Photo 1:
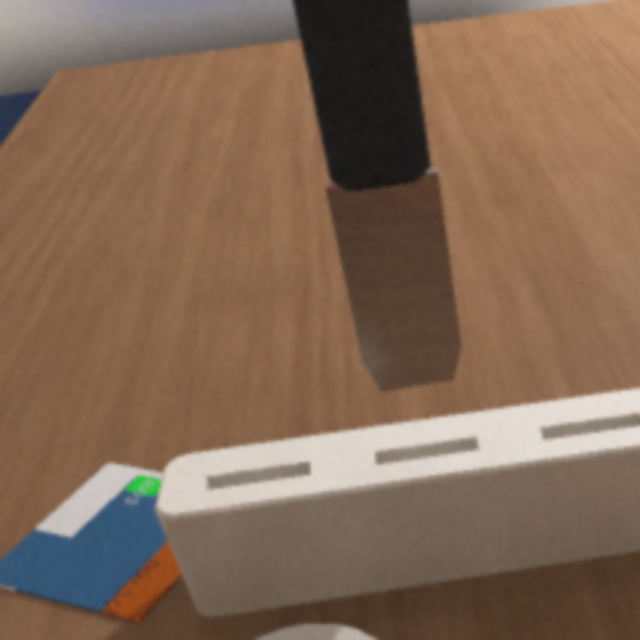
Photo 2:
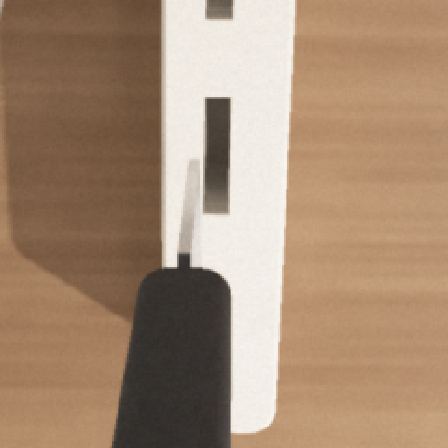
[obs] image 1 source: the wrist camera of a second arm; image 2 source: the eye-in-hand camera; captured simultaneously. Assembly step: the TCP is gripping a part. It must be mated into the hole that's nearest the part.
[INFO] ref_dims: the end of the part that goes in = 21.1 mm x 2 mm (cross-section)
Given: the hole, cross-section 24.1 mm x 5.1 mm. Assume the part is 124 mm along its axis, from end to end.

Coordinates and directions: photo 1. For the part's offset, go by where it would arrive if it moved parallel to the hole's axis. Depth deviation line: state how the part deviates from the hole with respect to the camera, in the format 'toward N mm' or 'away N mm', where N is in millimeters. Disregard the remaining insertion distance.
toward 3.2 mm
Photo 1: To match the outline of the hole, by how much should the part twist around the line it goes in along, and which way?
Clockwise, 1.7°.
